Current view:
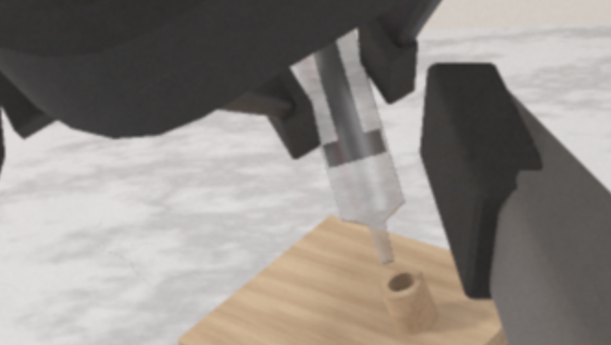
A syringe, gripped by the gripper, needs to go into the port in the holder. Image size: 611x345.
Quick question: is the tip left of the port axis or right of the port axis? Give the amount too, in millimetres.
Left, 1.3 mm
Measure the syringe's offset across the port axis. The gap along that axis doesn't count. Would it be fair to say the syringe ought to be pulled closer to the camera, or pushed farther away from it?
pulled
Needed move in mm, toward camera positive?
1.5 mm
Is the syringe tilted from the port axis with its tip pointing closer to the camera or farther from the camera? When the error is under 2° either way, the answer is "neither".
Closer
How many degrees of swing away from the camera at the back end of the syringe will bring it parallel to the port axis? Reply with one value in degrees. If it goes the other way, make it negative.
-28
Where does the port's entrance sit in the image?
(401, 282)
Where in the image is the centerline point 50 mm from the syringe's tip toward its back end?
(330, 68)
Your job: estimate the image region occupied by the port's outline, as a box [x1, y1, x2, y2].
[387, 272, 415, 291]
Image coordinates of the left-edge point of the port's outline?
(387, 287)
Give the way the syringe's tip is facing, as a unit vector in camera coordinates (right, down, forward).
[0.27, 0.96, -0.08]
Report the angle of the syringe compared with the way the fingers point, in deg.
76°
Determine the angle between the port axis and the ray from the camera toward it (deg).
56°
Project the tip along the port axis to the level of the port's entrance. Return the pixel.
(395, 280)
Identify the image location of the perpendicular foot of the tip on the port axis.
(394, 263)
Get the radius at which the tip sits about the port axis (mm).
2.0 mm
